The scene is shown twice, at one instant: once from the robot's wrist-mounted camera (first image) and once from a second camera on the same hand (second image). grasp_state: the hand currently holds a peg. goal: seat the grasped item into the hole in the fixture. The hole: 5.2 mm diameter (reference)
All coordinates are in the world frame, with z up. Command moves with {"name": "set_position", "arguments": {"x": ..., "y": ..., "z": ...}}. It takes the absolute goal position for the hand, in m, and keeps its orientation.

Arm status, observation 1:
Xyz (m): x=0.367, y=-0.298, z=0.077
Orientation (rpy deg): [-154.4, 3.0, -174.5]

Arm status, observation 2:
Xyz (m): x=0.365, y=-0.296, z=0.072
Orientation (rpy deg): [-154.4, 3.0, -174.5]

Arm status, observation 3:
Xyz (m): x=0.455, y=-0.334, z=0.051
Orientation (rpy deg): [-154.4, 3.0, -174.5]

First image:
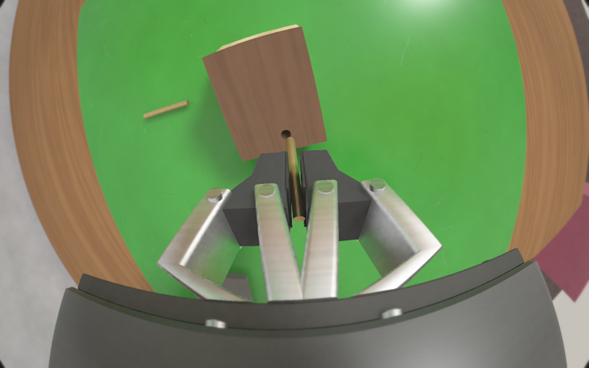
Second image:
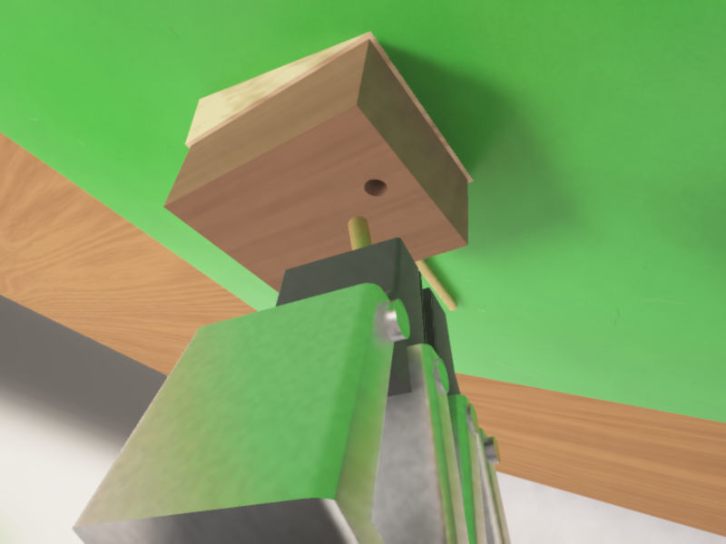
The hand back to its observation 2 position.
{"name": "set_position", "arguments": {"x": 0.365, "y": -0.296, "z": 0.072}}

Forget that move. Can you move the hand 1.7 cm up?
{"name": "set_position", "arguments": {"x": 0.455, "y": -0.334, "z": 0.068}}
